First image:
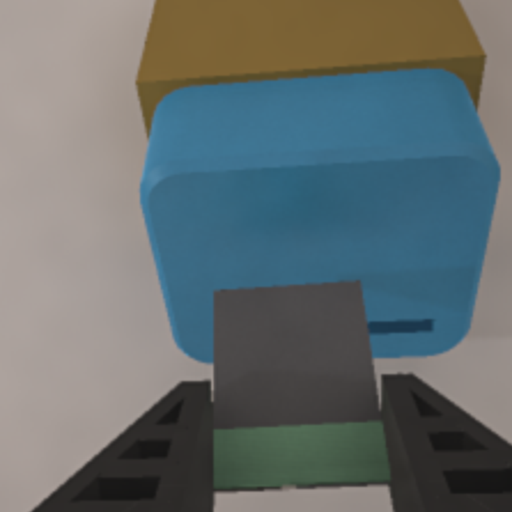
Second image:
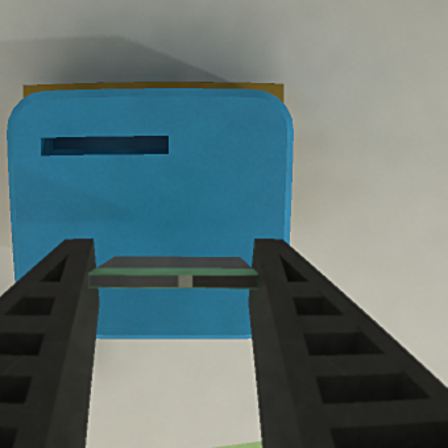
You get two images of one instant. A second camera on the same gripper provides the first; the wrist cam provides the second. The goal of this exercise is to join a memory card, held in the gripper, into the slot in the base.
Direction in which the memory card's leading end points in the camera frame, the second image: [0.02, -0.08, 1.00]
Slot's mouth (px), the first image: [365, 328]

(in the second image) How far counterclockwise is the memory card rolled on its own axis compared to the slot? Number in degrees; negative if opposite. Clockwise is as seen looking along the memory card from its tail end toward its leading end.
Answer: 0
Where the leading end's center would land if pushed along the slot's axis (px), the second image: [177, 250]
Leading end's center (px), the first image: [286, 288]
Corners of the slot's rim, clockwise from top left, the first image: [298, 325], [434, 319], [433, 331], [299, 337]
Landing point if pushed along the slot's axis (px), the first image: [284, 252]
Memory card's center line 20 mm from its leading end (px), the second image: [174, 272]
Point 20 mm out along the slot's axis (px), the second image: [90, 156]

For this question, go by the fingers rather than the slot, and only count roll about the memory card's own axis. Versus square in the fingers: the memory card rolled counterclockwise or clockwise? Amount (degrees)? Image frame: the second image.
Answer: 0°
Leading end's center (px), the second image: [177, 262]
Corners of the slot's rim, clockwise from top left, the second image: [40, 137], [168, 135], [168, 154], [41, 156]

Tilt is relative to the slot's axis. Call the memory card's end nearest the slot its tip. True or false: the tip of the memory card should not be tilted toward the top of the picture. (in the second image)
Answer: False

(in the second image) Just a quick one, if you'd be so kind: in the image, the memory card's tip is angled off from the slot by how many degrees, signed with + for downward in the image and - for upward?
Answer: +11°

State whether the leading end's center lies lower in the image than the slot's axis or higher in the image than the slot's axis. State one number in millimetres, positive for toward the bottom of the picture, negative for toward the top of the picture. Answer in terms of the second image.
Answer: 21.5

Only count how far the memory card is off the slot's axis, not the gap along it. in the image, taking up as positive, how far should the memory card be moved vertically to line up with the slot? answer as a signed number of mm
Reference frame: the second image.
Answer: +21.5 mm
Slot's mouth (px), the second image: [104, 145]

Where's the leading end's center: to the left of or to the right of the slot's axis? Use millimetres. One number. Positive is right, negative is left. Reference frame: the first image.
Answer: -13.1
